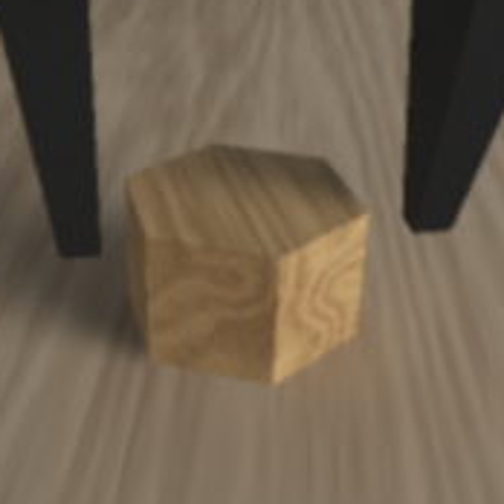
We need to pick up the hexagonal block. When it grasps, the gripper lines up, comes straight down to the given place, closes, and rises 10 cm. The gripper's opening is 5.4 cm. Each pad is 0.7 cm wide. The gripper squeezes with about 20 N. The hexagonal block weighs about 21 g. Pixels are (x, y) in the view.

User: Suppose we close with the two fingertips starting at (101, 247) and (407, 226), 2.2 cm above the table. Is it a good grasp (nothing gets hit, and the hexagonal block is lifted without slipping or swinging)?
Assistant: Yes.
